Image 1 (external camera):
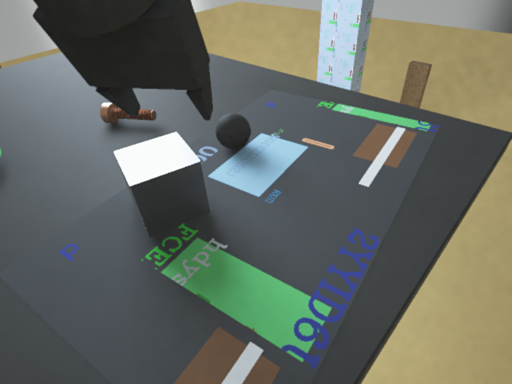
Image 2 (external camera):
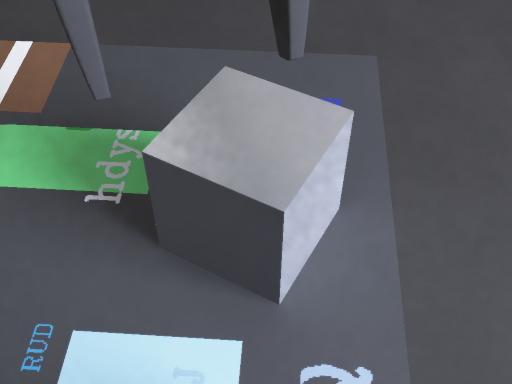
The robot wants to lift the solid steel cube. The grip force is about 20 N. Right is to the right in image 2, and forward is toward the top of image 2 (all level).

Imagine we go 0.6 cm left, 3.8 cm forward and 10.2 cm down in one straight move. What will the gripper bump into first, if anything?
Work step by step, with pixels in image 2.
Path of the gripper's tip: (199, 76) to (206, 189)
Height above the table: 10.5 cm to 0.4 cm
After 4.2 cm, a finger hits the solid steel cube at (279, 106).
Answer: The solid steel cube
